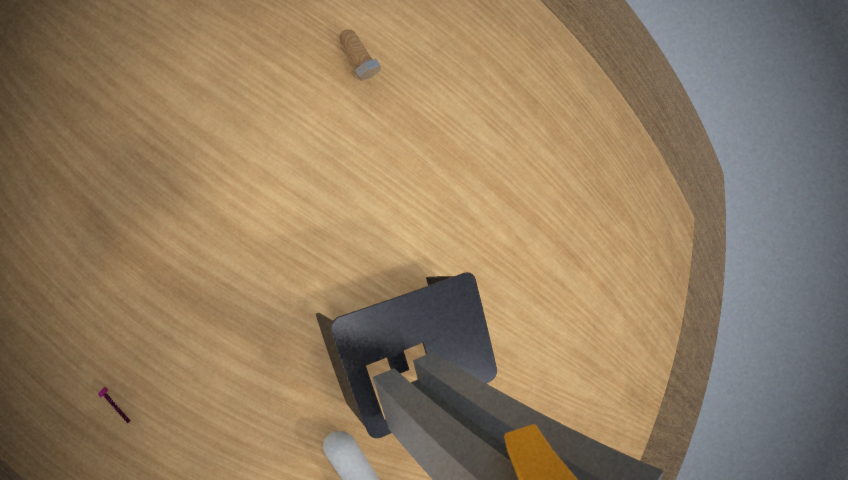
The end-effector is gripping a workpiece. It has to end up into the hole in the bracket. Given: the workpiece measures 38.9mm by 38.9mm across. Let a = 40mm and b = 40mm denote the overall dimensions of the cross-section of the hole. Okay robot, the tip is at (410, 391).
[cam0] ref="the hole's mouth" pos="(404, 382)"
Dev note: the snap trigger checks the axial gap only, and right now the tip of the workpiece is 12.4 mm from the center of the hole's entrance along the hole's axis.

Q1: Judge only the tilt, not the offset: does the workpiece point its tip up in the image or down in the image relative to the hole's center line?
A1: Up

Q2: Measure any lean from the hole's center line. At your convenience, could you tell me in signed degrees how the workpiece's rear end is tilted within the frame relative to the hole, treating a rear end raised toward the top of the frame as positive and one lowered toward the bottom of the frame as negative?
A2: -8°

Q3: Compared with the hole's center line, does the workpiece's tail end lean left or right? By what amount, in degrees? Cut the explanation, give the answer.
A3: Right, 1°

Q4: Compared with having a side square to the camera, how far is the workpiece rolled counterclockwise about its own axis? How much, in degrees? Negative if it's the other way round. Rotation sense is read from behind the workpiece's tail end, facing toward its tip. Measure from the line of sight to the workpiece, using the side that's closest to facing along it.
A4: -27

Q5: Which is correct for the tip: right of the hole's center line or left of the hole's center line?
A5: Left

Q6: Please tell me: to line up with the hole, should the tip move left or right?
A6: Right
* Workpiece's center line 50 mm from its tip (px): (458, 432)
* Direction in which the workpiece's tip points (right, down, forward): [-0.46, -0.03, 0.89]
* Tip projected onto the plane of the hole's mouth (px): (401, 385)
